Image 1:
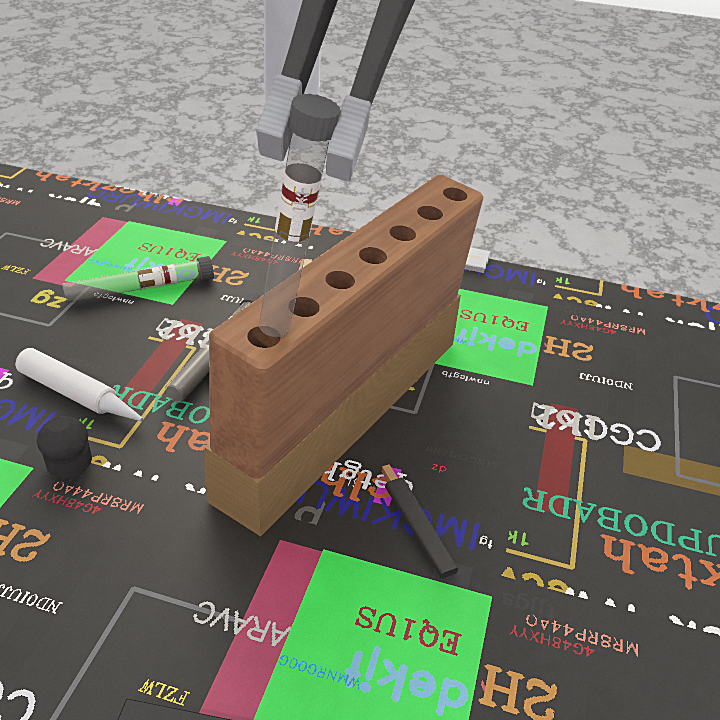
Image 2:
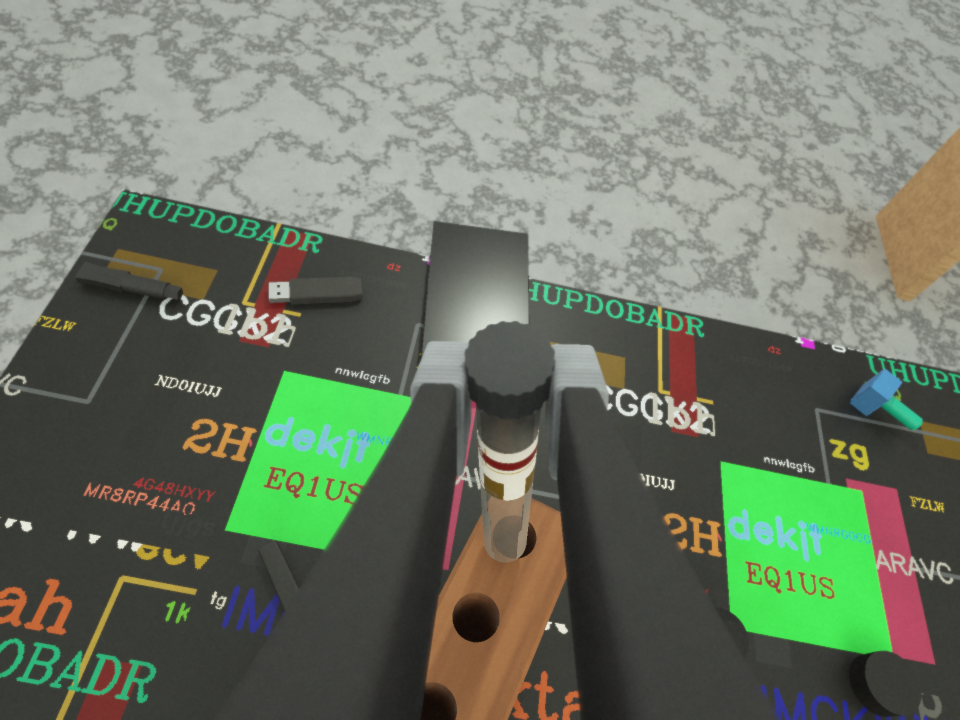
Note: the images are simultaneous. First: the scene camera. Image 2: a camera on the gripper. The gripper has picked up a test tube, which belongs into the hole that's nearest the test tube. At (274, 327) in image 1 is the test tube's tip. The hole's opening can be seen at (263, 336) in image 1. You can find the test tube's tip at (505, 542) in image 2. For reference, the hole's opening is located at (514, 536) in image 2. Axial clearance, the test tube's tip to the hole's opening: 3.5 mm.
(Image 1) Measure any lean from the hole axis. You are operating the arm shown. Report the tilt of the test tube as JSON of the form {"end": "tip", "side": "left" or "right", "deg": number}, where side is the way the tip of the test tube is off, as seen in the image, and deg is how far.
{"end": "tip", "side": "left", "deg": 5}
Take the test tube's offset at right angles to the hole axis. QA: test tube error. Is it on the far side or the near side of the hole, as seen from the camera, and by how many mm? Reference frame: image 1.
Far side, 2.3 mm
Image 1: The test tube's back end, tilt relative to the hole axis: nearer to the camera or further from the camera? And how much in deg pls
1° nearer
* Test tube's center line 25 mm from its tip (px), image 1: (282, 282)
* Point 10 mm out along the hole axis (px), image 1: (264, 319)
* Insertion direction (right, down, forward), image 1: [-0.12, 0.72, 0.68]
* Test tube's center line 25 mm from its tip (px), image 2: (505, 513)
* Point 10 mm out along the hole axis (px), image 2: (518, 525)
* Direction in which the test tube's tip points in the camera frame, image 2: [0.02, 0.57, 0.82]
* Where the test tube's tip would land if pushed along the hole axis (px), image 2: (503, 545)
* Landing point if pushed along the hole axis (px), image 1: (273, 333)
